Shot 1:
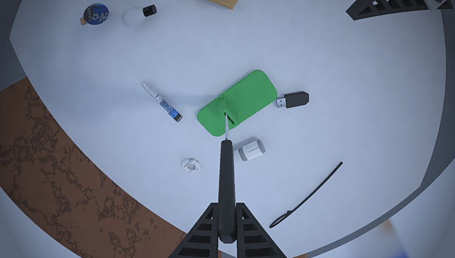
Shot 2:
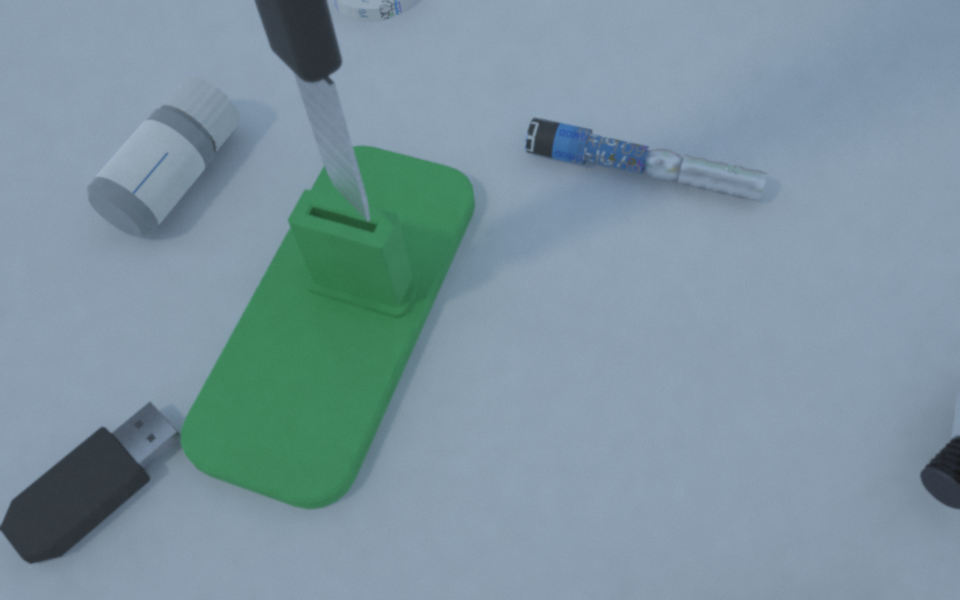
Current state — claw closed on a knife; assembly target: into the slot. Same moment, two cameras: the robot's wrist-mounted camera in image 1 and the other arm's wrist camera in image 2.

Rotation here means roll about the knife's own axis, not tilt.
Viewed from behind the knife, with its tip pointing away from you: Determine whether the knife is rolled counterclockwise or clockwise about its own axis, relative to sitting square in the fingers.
Counterclockwise
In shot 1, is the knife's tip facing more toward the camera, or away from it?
Away
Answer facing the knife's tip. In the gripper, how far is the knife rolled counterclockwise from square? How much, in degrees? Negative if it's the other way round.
-7.3
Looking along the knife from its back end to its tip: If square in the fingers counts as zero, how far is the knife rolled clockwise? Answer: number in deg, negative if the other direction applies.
-7.3
